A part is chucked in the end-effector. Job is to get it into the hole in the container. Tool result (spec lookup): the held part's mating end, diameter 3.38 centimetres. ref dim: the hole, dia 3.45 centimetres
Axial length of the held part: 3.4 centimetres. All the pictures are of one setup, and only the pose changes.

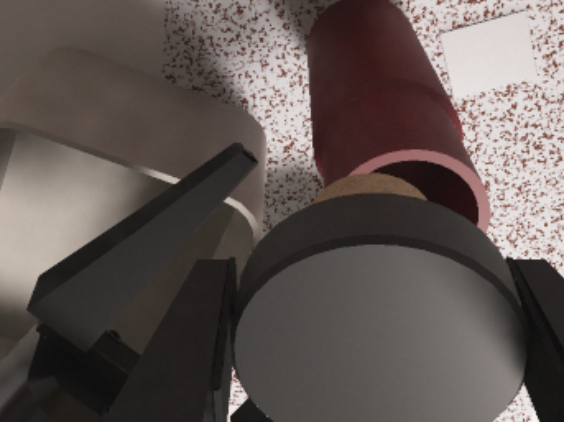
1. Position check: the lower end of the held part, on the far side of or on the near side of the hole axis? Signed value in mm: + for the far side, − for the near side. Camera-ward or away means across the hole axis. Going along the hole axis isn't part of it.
-18.1

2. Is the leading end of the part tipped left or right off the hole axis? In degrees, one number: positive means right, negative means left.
4
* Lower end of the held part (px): [370, 227]
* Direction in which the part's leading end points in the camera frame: [0.08, -0.43, 0.90]

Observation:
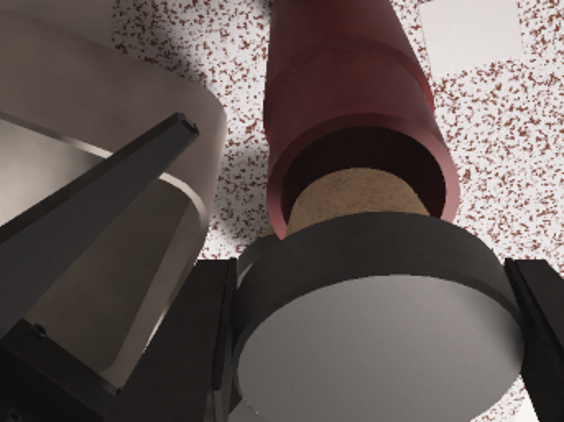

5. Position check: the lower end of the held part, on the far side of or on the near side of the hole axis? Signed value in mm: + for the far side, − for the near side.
0.7

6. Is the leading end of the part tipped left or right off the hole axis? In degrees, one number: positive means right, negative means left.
0
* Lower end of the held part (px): [355, 217]
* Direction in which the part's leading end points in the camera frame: [-0.03, -0.55, 0.83]

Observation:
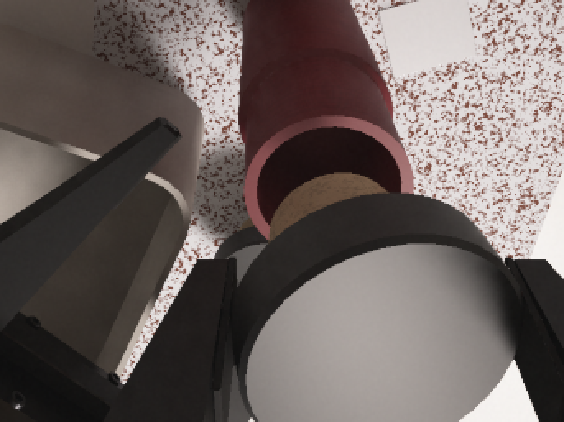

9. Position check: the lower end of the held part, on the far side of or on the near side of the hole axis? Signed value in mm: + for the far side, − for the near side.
-5.8

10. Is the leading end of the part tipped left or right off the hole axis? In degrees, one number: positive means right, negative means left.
-9
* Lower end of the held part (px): [332, 227]
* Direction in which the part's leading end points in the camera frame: [-0.20, -0.43, 0.88]

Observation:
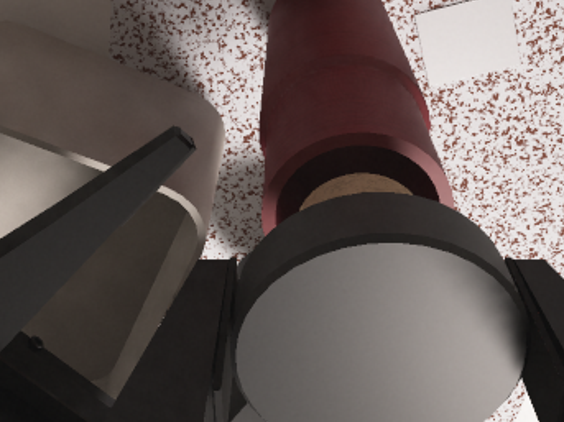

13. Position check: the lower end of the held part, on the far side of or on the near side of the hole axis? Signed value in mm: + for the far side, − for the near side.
0.0

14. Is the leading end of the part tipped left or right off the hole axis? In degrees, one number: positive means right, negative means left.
0
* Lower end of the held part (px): [359, 228]
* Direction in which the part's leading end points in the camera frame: [0.00, -0.42, 0.91]

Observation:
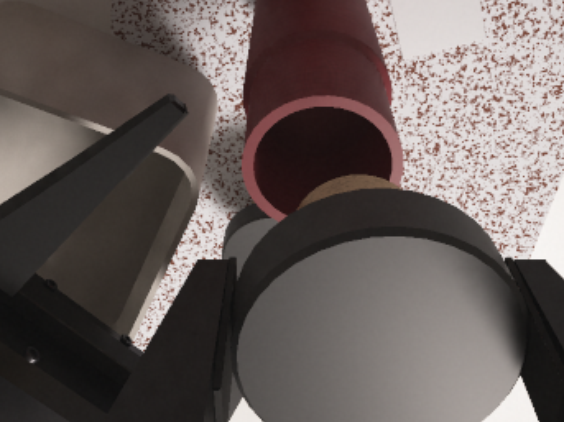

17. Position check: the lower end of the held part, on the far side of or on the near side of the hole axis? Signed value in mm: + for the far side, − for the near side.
-3.9

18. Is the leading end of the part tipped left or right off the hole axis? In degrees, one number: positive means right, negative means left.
-2
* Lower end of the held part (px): [355, 230]
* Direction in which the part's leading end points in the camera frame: [-0.03, -0.39, 0.92]

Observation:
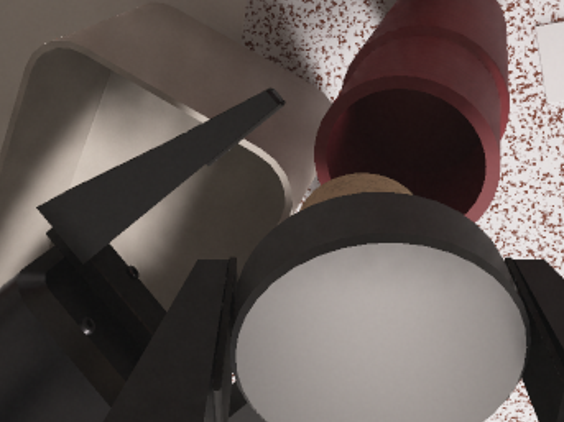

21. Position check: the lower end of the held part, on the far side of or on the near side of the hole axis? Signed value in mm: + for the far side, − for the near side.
9.8

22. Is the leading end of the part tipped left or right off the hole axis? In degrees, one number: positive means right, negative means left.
-18
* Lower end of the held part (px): [359, 228]
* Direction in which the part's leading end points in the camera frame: [0.00, -0.42, 0.91]

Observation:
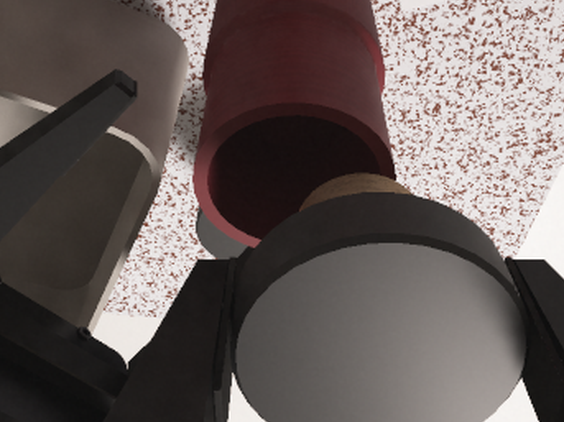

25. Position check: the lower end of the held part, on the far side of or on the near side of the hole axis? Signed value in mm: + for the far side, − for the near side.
10.6

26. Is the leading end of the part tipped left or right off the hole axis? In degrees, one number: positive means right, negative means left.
-1
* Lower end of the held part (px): [359, 228]
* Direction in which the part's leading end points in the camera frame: [0.00, -0.42, 0.91]

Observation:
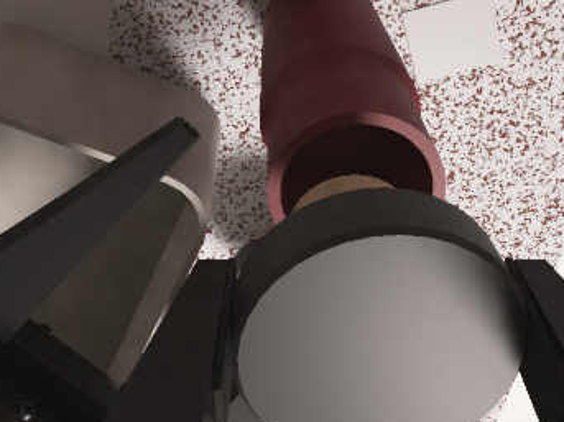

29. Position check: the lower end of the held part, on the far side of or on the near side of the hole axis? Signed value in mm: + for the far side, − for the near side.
-0.8

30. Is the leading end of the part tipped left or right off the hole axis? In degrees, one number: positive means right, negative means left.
-2
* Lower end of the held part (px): [350, 231]
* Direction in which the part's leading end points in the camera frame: [-0.07, -0.38, 0.92]
